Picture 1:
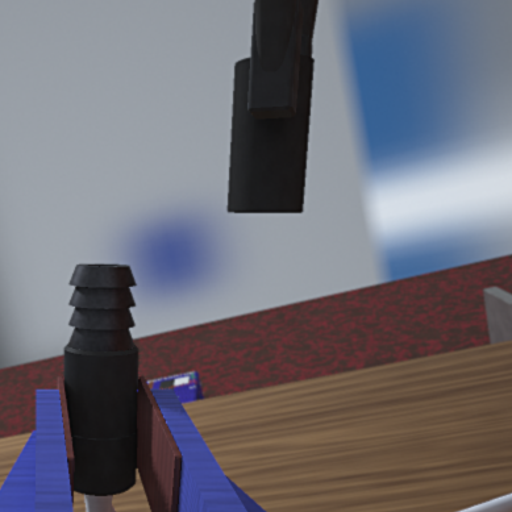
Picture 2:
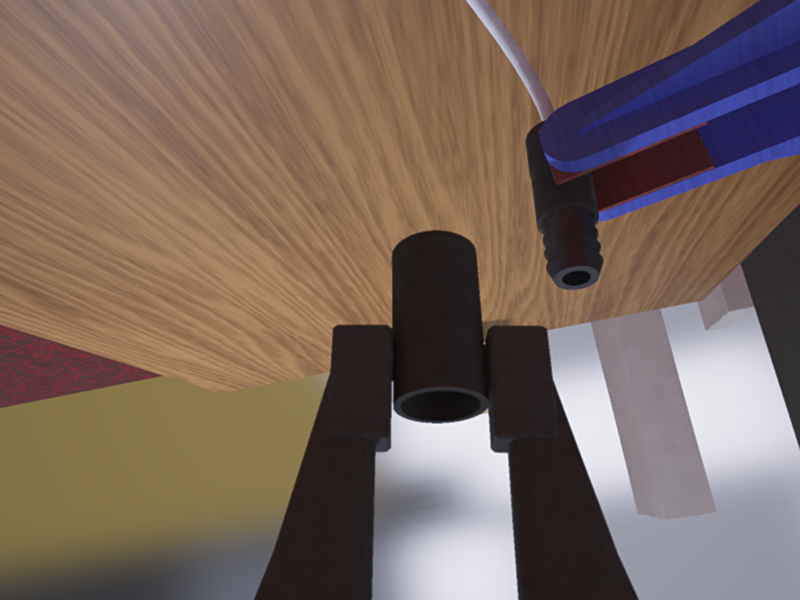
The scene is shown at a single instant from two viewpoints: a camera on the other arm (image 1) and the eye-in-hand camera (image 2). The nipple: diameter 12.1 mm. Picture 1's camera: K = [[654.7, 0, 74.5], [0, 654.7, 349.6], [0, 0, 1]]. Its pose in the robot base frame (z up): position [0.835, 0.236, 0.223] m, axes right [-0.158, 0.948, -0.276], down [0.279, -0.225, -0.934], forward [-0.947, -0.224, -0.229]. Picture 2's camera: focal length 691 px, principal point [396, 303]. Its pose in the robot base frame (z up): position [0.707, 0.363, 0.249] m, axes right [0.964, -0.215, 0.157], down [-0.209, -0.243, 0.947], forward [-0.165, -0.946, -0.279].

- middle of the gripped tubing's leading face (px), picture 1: [264, 212]
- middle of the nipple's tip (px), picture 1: [102, 265]
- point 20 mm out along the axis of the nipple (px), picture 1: [105, 147]
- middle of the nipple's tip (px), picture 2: [576, 278]
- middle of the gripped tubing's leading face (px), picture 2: [433, 254]
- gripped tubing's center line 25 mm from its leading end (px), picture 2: [439, 385]
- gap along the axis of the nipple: 9.7 mm
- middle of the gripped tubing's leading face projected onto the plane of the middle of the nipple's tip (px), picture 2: [432, 210]
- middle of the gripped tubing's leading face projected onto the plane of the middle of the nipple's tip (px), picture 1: [261, 261]
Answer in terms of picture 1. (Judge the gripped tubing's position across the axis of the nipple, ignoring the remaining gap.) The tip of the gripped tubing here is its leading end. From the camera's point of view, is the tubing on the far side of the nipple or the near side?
The far side
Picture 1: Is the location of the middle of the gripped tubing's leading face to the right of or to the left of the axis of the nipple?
right
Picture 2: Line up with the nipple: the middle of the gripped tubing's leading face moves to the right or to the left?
right
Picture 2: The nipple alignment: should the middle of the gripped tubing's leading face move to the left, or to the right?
right
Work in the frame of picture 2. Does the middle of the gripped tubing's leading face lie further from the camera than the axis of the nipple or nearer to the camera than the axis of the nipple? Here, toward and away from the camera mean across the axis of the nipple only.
nearer
